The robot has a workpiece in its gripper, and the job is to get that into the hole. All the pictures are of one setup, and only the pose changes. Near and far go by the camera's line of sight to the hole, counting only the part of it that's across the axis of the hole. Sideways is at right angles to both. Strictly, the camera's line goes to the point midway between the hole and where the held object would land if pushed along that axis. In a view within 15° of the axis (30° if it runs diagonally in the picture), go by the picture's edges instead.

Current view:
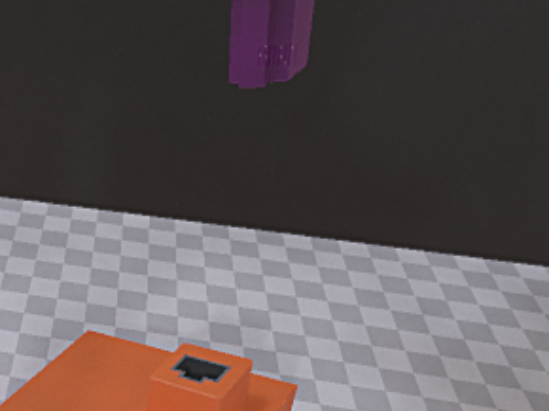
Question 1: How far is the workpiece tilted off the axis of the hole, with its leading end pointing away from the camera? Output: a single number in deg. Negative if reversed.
6
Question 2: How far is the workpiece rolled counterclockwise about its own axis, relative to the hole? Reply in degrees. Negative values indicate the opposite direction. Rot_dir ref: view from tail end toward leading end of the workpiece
-6
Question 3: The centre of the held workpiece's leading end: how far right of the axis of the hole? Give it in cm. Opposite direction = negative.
0.51
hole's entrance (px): (200, 368)
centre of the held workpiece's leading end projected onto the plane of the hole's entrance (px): (221, 363)

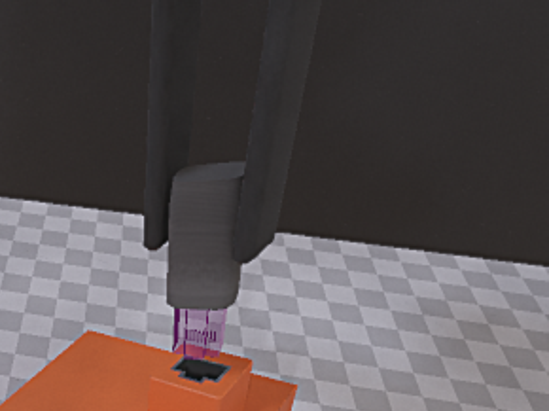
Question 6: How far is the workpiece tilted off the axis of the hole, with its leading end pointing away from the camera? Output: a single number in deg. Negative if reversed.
-2
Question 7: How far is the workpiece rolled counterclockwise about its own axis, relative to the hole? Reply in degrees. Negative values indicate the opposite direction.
14
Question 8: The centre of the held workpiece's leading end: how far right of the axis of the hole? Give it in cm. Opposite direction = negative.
-0.14
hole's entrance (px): (200, 368)
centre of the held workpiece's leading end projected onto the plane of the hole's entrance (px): (195, 369)

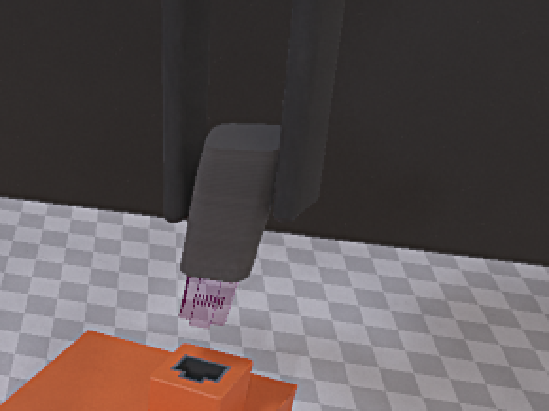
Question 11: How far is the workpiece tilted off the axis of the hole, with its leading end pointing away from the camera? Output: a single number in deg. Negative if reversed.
8
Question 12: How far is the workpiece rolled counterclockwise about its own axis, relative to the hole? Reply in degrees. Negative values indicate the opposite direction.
14
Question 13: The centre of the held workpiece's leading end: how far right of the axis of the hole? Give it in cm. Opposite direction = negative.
-0.09
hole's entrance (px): (200, 368)
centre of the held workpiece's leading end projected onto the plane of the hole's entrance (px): (198, 360)

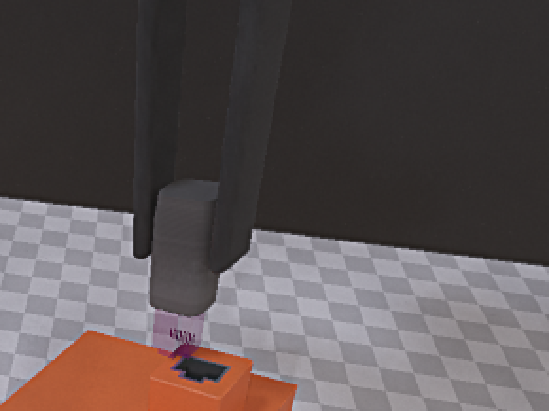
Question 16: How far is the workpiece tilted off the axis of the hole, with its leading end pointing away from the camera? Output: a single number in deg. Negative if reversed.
1
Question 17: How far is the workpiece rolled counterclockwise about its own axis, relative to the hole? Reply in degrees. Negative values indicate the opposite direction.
-2
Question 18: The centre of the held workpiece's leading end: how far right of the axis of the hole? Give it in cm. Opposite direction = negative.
-0.73
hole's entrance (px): (200, 368)
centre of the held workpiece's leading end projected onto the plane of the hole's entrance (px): (175, 348)

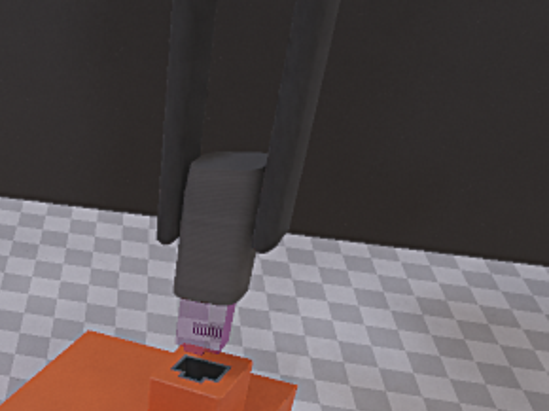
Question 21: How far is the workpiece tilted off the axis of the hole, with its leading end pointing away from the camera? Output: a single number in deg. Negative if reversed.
-1
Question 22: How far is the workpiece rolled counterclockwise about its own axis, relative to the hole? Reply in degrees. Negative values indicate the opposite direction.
4
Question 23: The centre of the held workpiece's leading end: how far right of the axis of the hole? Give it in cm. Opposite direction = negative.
-0.07
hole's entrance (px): (200, 368)
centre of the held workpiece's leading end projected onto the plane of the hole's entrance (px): (197, 371)

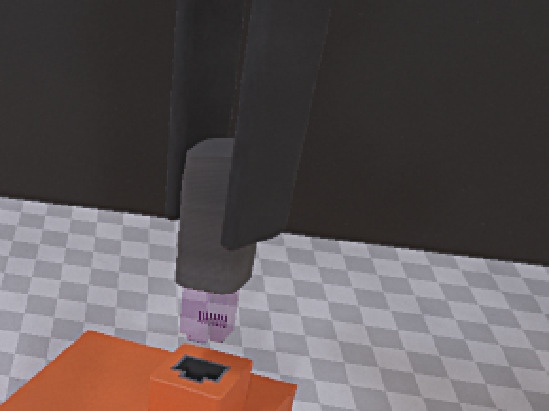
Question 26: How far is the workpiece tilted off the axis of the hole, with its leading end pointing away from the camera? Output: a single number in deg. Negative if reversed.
0
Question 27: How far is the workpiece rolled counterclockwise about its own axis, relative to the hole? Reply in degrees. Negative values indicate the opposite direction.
0
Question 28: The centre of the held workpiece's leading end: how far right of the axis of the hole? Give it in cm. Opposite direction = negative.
0.01
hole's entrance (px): (200, 368)
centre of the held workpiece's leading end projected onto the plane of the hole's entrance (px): (201, 368)

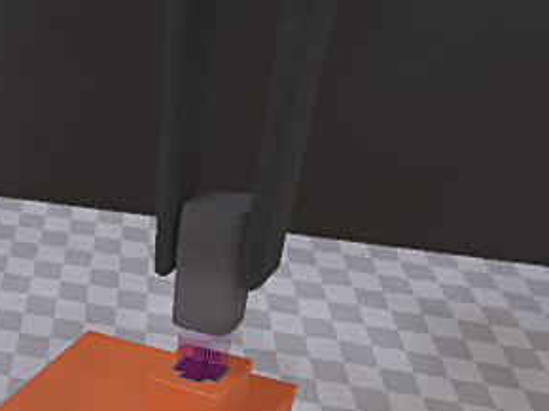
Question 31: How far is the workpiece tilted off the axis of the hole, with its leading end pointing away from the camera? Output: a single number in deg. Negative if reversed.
0
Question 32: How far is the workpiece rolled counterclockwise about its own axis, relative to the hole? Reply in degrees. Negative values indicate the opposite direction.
0
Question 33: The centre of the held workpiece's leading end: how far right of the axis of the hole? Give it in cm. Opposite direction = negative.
0.00
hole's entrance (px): (200, 368)
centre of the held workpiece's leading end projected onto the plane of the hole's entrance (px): (200, 368)

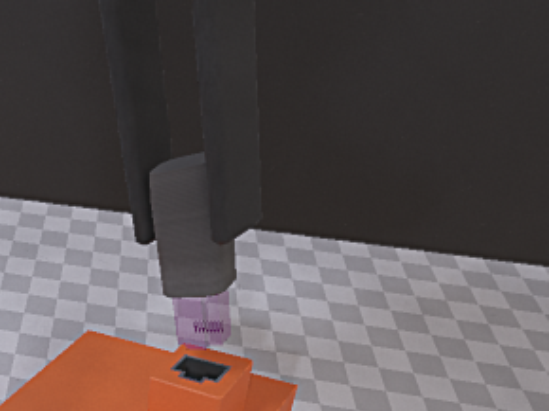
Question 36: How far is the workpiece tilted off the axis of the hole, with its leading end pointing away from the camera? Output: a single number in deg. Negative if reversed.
-6
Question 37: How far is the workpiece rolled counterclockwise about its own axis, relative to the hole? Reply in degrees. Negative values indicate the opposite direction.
5
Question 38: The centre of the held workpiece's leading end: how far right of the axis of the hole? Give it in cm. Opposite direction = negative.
0.00
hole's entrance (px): (200, 368)
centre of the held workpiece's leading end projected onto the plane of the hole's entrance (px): (200, 368)
